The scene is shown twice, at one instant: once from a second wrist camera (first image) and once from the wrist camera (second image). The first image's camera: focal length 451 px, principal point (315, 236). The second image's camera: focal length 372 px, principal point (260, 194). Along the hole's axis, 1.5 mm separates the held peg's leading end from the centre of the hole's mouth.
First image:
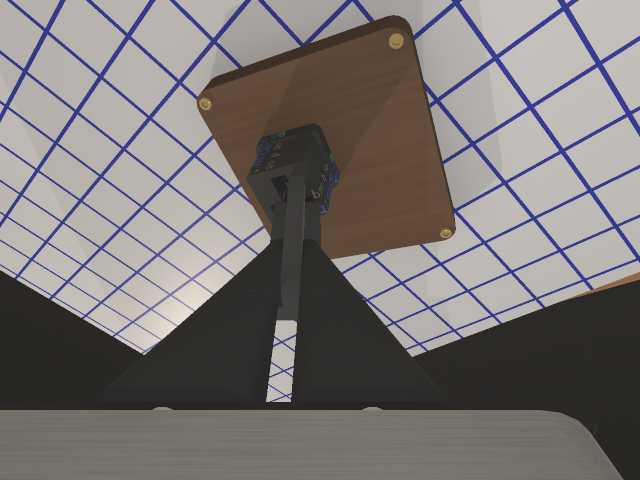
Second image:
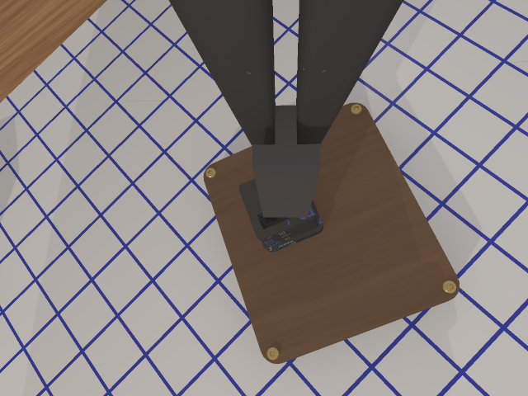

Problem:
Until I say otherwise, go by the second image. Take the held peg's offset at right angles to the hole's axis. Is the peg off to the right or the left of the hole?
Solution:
It's off to the right.
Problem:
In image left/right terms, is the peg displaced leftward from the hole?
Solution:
No
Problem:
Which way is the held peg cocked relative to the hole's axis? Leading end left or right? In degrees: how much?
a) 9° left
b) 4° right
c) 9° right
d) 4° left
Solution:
a
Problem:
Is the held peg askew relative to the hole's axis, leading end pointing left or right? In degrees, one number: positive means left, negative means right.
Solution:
9
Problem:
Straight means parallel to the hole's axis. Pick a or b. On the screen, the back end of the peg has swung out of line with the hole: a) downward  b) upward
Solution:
b
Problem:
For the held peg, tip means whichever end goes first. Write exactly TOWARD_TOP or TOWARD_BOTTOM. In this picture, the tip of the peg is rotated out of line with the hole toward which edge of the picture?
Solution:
TOWARD_BOTTOM
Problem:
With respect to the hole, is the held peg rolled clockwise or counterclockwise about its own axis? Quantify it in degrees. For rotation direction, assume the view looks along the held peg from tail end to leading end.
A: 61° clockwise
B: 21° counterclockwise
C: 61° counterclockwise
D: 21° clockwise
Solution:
D
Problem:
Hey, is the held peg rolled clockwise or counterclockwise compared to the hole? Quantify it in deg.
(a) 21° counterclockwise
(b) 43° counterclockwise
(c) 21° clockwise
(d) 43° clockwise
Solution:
c
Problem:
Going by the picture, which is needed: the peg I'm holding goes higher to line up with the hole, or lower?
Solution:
lower
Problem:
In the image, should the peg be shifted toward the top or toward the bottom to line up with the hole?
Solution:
Toward the bottom
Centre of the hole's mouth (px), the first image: (287, 195)
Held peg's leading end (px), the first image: (297, 195)
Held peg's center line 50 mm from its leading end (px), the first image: (292, 279)
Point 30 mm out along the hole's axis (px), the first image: (271, 242)
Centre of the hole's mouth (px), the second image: (275, 200)
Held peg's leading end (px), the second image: (285, 196)
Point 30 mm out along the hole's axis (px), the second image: (261, 181)
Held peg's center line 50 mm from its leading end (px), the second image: (285, 148)
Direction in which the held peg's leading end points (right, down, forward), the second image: [0.06, 0.31, 0.95]
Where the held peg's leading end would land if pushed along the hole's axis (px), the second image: (285, 196)
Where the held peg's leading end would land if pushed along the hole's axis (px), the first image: (298, 193)
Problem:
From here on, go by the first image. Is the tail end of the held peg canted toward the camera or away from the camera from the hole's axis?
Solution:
Toward
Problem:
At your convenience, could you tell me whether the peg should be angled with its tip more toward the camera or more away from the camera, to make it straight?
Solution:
Toward
